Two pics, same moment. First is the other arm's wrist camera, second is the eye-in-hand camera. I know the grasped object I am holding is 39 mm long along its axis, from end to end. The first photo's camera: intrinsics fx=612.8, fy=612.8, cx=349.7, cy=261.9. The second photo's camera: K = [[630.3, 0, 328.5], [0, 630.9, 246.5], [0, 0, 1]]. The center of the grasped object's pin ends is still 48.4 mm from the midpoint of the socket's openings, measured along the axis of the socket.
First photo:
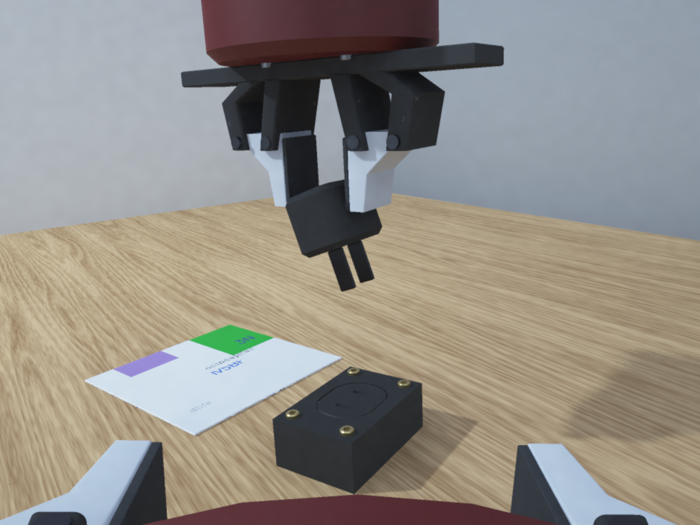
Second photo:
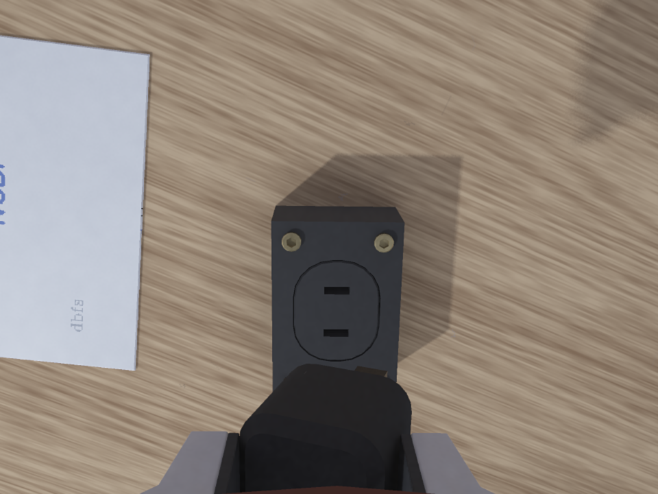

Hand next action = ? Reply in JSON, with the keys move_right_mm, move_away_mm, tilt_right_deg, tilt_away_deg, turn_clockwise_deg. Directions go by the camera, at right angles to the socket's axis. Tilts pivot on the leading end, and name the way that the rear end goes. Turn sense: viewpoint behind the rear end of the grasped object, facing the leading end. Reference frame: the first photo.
{"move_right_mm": -4.6, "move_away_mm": 3.2, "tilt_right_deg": 16, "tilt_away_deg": -13, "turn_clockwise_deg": 0}
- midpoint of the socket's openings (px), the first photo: (352, 399)
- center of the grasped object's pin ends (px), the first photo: (358, 285)
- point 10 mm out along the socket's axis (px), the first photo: (351, 376)
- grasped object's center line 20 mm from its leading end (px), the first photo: (340, 235)
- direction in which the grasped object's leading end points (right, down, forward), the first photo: [0.33, 0.94, 0.03]
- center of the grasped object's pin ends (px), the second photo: (371, 399)
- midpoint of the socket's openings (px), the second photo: (336, 312)
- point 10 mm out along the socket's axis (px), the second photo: (337, 325)
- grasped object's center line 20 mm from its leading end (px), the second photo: (341, 450)
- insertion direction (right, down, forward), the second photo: [-0.02, -0.27, 0.96]
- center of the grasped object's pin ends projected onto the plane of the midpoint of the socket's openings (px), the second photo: (356, 312)
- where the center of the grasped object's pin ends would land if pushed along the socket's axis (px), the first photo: (363, 402)
